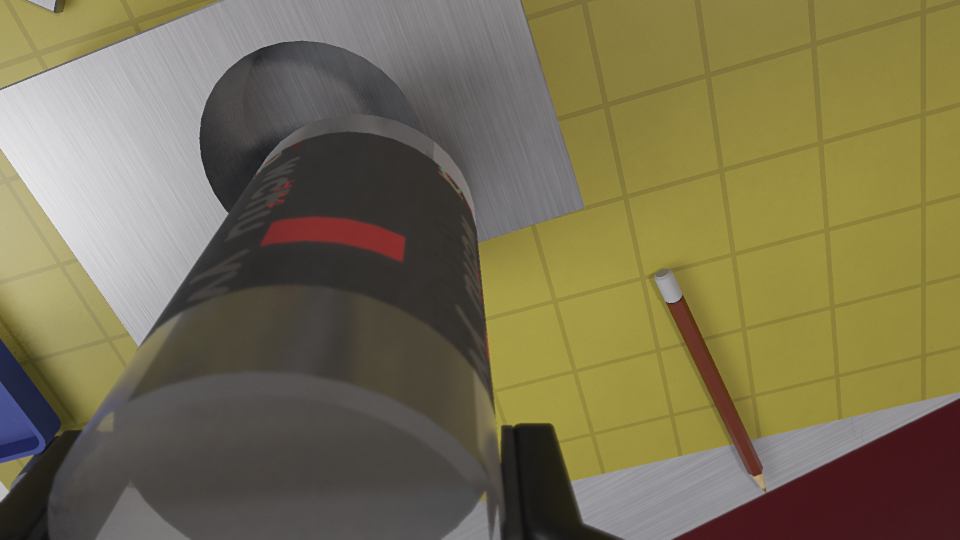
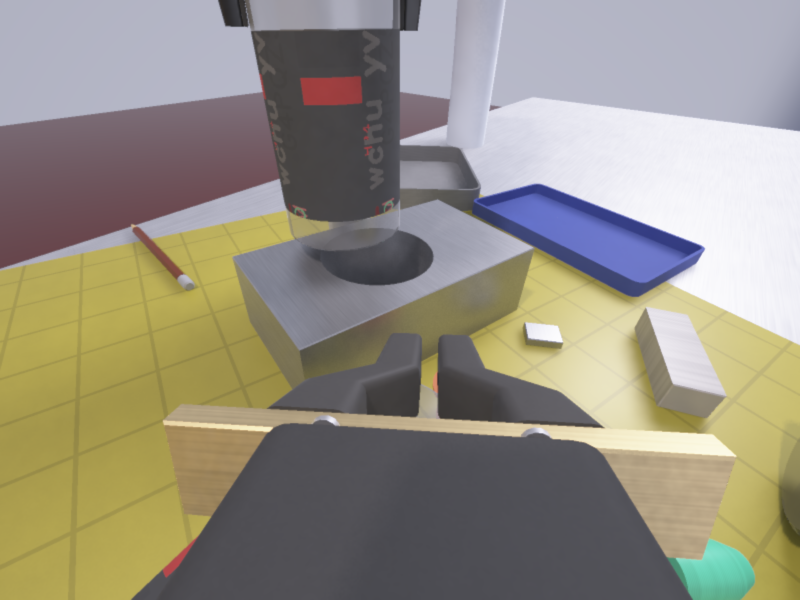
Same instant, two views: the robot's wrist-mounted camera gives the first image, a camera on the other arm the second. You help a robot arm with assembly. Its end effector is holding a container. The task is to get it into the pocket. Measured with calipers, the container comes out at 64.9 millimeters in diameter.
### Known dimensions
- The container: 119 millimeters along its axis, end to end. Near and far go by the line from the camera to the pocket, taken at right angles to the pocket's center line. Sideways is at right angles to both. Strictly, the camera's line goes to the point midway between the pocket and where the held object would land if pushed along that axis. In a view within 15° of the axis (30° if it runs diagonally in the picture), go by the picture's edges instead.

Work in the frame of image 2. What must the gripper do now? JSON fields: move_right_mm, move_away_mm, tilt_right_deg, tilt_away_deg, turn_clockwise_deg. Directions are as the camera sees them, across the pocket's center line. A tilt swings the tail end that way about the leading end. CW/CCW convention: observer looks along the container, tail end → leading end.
{"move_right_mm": 18.2, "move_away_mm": -12.3, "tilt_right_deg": 2, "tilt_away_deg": -1, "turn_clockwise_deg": 0}
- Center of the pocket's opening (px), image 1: (314, 157)
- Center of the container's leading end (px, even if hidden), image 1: (364, 221)
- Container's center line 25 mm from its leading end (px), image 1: (355, 260)
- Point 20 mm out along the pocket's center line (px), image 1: (299, 180)
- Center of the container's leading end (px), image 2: (345, 226)
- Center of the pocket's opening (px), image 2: (377, 253)
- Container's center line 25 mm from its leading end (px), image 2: (341, 184)
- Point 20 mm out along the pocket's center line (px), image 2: (377, 222)
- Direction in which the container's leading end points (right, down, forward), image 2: [0.01, 0.80, 0.60]
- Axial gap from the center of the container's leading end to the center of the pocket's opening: 11.8 mm
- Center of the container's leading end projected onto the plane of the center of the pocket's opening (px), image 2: (346, 243)
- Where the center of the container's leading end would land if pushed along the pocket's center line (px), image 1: (369, 206)
